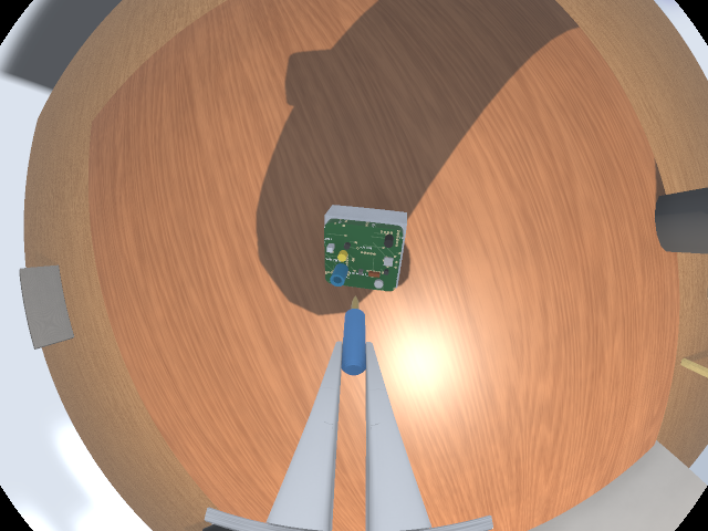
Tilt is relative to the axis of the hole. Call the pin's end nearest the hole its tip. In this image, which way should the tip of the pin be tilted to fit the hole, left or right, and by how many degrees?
Right, 7.7 degrees
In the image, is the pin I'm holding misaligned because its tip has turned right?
No
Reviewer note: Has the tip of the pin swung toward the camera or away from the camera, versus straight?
The tip has swung 5.6° away from the camera.
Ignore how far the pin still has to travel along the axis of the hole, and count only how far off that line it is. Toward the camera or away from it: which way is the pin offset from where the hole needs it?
Away
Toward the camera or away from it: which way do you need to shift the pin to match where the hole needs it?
Toward
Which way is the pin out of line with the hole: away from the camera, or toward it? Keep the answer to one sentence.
It is out of line away from the camera.
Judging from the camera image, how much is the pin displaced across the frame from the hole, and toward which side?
15 mm toward the right
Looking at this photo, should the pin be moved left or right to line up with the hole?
It should be moved left.
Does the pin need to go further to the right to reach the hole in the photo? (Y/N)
N
